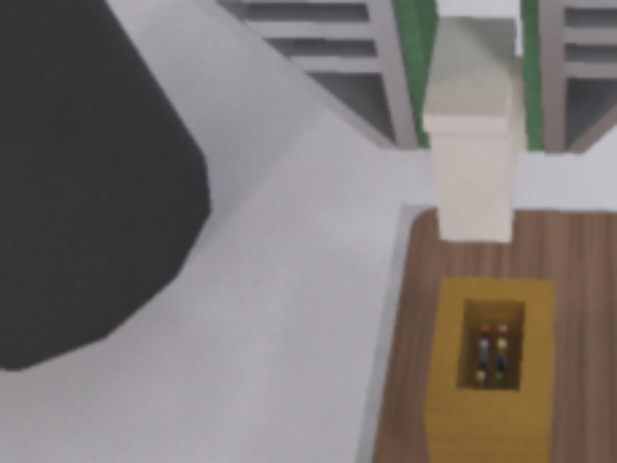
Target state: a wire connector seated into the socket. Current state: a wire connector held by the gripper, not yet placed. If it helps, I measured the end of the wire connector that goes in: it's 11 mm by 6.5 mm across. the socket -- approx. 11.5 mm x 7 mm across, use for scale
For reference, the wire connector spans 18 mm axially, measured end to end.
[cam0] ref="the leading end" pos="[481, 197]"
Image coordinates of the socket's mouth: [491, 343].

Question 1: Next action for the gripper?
It's lined up and straight, so guide it straight in.

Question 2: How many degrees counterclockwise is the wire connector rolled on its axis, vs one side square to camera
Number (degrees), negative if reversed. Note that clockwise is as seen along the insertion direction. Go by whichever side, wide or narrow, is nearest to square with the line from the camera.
-8

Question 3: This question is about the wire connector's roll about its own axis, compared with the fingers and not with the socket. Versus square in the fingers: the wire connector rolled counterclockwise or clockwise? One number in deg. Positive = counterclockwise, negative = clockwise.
0
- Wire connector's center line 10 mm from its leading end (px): [475, 125]
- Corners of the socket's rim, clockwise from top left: [465, 299], [526, 301], [519, 391], [455, 389]
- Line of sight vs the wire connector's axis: 40°
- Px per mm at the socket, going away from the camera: 7.8
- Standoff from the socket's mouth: 24.7 mm
